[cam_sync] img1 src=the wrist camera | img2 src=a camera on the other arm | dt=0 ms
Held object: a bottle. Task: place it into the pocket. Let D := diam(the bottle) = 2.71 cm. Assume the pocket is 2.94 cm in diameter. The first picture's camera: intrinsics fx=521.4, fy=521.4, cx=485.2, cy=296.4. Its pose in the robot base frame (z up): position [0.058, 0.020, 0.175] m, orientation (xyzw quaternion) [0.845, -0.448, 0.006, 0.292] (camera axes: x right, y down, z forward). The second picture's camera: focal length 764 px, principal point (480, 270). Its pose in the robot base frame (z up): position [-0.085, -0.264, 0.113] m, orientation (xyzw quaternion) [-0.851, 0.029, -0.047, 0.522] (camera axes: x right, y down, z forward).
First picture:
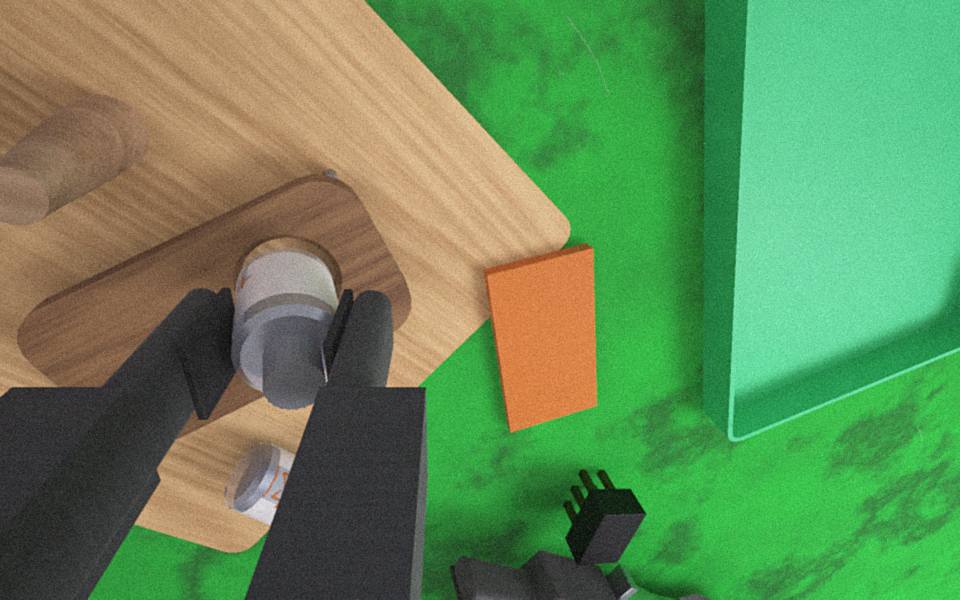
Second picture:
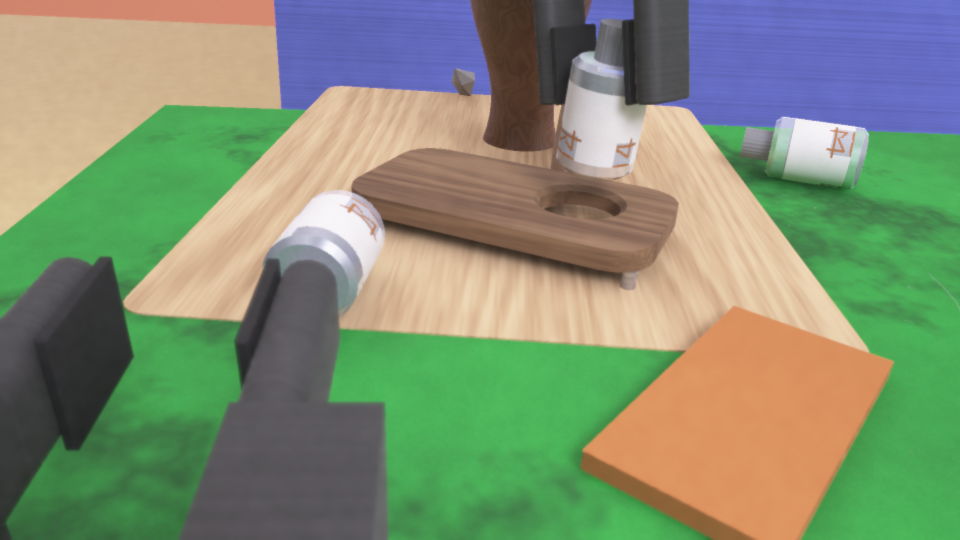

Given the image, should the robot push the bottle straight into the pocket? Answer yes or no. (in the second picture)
No. Swing the bottle's rear end 4° left and 3° to the far side, pivoting on its leading end. Shift the bottle 3.3 mm left and 3.7 mm to the near side. Then slide it straight in.
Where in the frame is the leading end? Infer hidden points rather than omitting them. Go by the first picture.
(286, 285)
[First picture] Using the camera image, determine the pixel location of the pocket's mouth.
(289, 282)
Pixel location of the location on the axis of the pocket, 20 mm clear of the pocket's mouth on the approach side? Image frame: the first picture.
(286, 313)
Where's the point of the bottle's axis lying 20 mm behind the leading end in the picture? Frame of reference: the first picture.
(289, 319)
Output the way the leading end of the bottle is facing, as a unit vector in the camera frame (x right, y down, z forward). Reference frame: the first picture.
[-0.35, -0.47, 0.81]
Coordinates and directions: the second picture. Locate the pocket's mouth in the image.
(580, 200)
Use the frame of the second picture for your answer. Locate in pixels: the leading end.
(593, 167)
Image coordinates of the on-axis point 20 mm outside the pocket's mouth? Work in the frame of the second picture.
(586, 146)
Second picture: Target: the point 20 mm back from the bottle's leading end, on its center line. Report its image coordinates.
(604, 112)
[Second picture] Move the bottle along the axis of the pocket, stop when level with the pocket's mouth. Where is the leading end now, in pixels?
(589, 198)
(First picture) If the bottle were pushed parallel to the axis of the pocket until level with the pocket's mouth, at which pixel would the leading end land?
(287, 268)
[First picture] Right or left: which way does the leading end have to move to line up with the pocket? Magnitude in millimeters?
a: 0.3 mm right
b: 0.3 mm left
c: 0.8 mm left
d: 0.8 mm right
d
